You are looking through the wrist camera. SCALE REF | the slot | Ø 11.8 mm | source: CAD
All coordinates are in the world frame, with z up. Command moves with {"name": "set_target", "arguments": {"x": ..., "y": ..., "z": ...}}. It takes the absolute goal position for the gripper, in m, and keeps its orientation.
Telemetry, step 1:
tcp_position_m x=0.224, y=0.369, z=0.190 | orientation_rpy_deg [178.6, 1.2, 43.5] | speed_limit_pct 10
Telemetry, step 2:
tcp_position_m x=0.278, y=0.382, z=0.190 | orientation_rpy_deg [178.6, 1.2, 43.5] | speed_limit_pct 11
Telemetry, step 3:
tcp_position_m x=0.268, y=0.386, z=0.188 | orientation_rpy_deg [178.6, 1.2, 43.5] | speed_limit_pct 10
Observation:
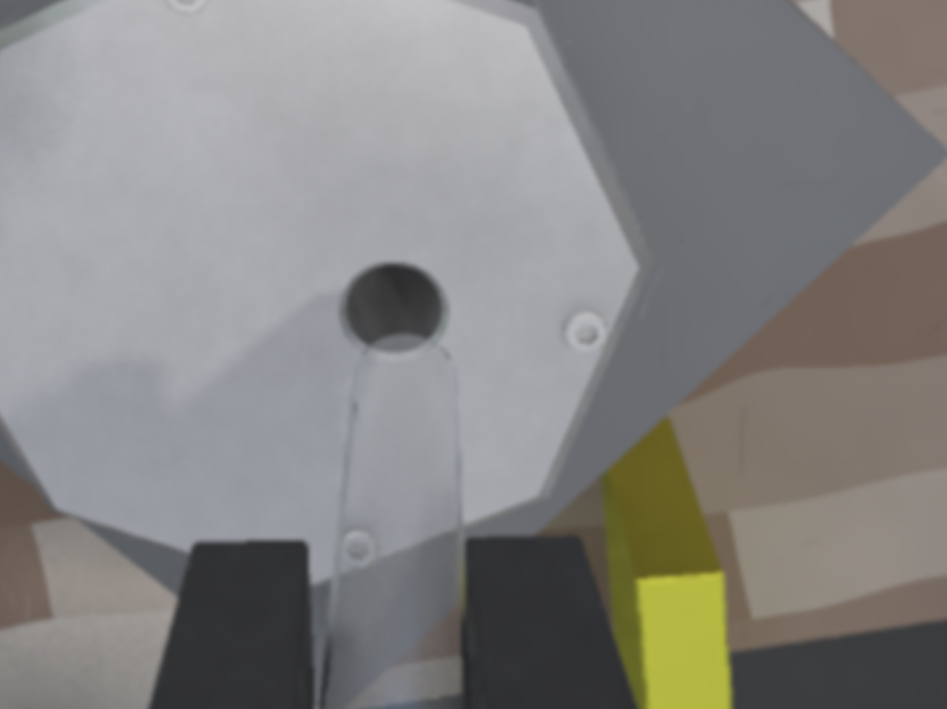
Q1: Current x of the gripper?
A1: 0.268
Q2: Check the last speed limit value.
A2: 10%
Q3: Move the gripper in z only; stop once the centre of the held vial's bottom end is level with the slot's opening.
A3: {"name": "set_target", "arguments": {"x": 0.268, "y": 0.386, "z": 0.165}}
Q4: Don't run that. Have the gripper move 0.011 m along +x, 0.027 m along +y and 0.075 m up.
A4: {"name": "set_target", "arguments": {"x": 0.279, "y": 0.413, "z": 0.263}}
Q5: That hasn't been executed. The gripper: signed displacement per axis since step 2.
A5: x=-0.010, y=0.004, z=-0.002
